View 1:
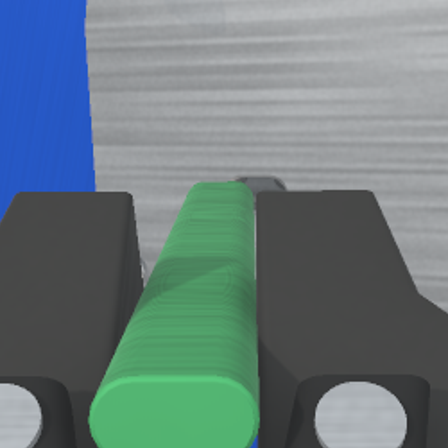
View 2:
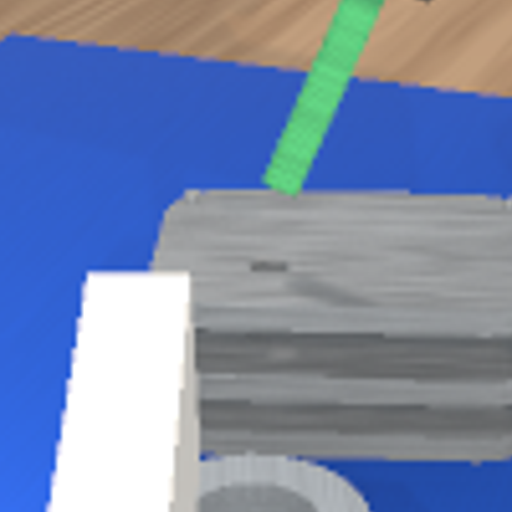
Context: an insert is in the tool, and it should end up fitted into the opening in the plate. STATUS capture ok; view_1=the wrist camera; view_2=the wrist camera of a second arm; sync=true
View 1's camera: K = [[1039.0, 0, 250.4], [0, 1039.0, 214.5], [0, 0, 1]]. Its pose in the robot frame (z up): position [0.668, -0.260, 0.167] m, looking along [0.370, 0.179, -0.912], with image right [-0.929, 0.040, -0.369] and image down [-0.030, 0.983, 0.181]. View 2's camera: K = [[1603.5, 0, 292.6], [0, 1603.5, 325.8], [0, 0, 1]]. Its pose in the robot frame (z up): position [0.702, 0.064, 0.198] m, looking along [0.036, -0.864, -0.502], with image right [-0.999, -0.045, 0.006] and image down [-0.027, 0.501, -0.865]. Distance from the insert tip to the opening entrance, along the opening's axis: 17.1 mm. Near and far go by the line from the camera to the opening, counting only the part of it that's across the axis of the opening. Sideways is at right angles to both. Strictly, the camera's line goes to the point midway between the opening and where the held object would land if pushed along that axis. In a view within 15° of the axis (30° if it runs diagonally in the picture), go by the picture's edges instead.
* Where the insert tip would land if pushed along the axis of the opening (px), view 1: [270, 177]
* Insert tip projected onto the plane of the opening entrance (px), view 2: [279, 260]
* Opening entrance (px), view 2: [269, 265]
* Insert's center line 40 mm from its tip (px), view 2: [355, 16]
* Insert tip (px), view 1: [220, 199]
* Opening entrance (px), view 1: [256, 194]
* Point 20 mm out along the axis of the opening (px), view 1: [195, 222]
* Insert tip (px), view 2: [280, 187]
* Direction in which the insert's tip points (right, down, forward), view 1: [0.00, -0.15, 0.99]
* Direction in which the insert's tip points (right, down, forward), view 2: [-0.38, 0.81, 0.45]
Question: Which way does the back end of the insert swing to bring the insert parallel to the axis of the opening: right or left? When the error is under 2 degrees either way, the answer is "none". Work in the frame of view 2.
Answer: Left
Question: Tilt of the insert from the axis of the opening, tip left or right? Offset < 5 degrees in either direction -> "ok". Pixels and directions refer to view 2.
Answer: Left
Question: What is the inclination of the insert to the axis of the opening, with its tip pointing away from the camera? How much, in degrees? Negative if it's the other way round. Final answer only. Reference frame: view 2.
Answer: -0.6
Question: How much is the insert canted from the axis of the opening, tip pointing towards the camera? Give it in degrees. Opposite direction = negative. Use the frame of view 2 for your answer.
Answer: 0.6
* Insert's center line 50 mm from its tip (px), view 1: [201, 291]
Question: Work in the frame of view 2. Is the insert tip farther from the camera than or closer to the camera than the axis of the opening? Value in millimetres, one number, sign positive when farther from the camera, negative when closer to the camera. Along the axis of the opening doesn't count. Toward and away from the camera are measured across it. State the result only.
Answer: 2
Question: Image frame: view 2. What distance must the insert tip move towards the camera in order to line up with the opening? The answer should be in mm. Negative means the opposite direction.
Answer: 2
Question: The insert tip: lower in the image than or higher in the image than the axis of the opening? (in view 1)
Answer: Higher
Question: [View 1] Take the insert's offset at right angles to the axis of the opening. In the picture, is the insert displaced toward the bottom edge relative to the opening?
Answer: No
